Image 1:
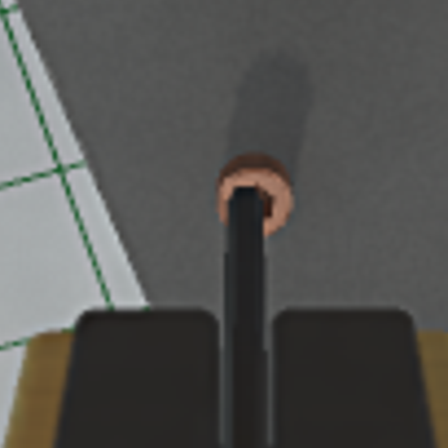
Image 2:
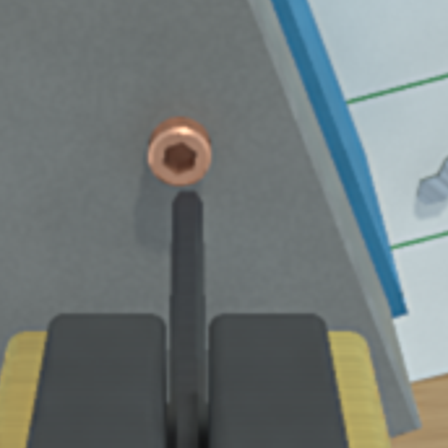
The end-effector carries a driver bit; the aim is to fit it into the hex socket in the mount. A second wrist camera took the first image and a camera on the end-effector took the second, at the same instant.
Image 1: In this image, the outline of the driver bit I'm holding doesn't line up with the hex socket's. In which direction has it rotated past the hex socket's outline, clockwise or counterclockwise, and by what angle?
Clockwise, 21°.
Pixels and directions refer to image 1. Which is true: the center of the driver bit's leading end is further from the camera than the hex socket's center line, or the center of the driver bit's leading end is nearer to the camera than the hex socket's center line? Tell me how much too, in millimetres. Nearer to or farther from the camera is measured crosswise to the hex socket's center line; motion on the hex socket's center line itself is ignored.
3 mm nearer
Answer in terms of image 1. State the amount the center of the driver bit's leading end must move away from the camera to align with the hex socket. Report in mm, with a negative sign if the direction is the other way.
+3
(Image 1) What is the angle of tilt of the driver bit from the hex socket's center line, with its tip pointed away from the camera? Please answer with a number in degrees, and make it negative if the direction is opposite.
0
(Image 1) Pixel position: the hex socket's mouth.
(254, 204)
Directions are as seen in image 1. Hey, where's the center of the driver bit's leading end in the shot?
(244, 200)
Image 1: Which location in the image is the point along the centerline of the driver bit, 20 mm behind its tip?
(244, 305)
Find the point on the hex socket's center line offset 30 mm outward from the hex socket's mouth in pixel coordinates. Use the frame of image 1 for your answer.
(256, 366)
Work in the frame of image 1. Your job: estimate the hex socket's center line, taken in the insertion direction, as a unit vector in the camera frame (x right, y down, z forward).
[0.00, -0.27, 0.96]
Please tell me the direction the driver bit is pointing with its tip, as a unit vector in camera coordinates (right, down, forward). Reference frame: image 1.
[0.00, -0.27, 0.96]
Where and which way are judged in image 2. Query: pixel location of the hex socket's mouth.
(179, 158)
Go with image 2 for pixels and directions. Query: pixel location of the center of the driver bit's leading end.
(187, 201)
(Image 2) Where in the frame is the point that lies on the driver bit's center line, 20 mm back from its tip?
(187, 282)
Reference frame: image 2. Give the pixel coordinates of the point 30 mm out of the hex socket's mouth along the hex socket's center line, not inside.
(178, 276)
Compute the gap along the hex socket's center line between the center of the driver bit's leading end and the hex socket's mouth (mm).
5
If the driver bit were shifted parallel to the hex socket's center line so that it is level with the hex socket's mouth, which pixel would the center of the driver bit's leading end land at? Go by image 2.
(187, 182)
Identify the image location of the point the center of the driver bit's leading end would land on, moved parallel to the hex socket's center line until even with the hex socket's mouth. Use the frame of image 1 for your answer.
(244, 176)
